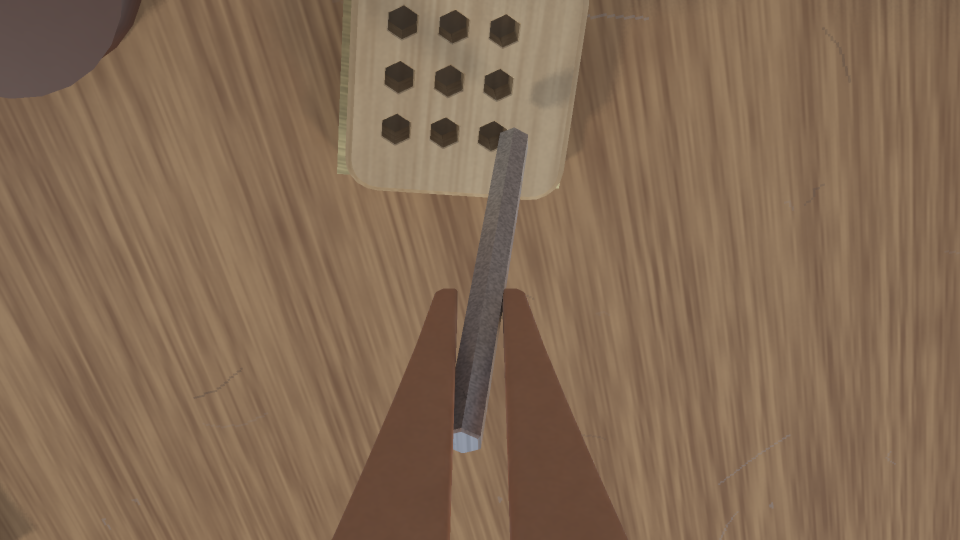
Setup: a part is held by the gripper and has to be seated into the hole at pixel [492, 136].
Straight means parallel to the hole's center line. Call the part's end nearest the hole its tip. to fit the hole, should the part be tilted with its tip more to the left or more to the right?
left

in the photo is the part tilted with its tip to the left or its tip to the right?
right

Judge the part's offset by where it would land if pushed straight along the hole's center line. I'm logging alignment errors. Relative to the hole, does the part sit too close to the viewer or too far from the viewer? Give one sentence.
It sits too close to the viewer.

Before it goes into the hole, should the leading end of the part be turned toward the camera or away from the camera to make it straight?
away

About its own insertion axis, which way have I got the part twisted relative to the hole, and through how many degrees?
Counterclockwise, through 6 degrees.

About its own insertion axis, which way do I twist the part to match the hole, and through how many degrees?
Clockwise, through 6 degrees.

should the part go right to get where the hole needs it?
no

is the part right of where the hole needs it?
yes

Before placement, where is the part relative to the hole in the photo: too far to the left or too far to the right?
It's too far to the right.
